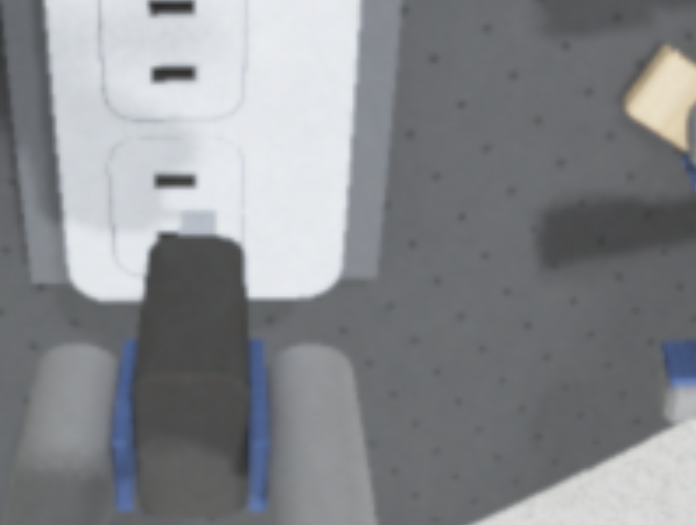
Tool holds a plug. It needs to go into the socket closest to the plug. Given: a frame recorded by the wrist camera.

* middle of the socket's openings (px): (176, 209)
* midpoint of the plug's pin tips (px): (199, 245)
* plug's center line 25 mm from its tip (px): (196, 327)
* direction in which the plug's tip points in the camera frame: [0.00, -0.51, 0.86]
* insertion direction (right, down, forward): [-0.03, -0.57, 0.82]
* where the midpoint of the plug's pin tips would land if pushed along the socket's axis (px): (198, 195)

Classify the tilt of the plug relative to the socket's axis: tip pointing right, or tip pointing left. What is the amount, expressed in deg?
2 degrees right

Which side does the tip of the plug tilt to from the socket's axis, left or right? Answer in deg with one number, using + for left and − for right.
-2

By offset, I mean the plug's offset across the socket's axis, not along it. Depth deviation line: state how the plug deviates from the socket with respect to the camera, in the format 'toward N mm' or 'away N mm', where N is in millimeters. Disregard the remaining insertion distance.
toward 3.1 mm

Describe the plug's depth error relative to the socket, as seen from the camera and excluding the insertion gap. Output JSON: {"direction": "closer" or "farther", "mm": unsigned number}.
{"direction": "closer", "mm": 3.1}

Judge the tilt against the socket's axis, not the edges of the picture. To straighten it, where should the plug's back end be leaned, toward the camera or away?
It should be leaned away from the camera.
